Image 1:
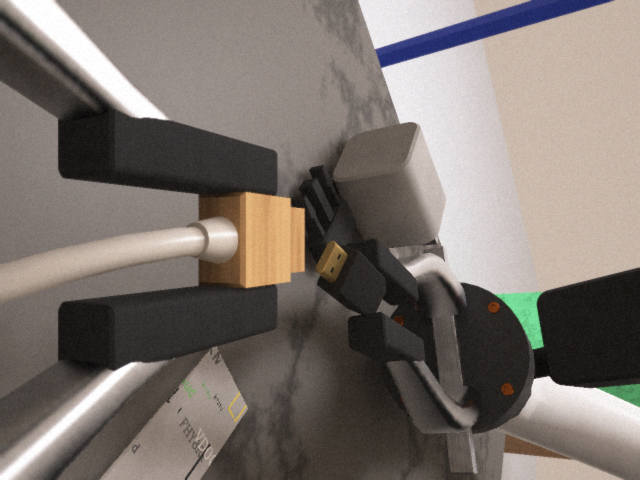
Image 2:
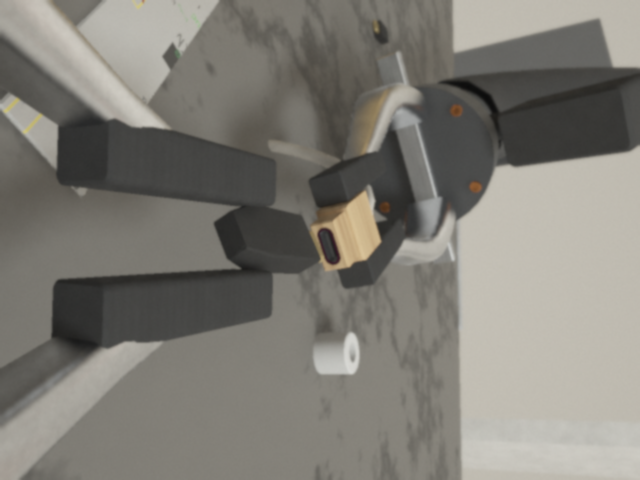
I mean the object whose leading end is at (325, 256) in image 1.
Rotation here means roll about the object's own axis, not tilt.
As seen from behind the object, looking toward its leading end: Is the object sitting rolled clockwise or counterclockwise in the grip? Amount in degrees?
Counterclockwise, 30°
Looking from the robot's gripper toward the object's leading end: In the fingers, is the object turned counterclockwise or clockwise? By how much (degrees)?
Counterclockwise, 30°
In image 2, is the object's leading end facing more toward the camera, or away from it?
Away
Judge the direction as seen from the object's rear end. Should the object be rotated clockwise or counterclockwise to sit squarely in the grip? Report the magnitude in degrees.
Clockwise, 30°
